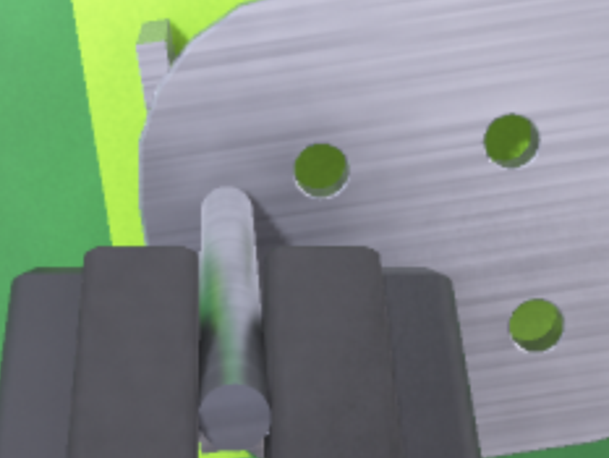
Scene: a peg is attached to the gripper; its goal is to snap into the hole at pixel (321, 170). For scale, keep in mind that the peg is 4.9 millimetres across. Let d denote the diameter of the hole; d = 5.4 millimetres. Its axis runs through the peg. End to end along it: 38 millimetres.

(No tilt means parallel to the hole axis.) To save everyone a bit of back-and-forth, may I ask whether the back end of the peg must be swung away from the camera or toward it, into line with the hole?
Toward
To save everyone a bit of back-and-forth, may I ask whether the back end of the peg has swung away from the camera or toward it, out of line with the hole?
Away
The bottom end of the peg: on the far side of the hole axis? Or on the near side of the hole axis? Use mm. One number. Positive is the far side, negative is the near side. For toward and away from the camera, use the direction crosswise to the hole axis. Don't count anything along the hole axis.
1.4
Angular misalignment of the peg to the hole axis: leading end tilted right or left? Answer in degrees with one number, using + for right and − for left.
1
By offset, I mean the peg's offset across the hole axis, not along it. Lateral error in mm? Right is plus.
-9.9 mm
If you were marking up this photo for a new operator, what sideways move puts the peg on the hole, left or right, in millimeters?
Right, 9.9 mm
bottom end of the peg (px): [226, 211]
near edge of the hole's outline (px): [316, 144]
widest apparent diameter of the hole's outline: 55 px
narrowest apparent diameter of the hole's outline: 54 px
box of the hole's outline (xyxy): [293, 143, 349, 197]
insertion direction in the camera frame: [-0.01, -0.09, 1.00]
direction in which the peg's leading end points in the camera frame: [0.00, -0.17, 0.99]
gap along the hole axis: 2.4 mm
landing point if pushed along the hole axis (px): [226, 204]
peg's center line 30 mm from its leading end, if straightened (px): [234, 329]
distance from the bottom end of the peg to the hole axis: 9.9 mm
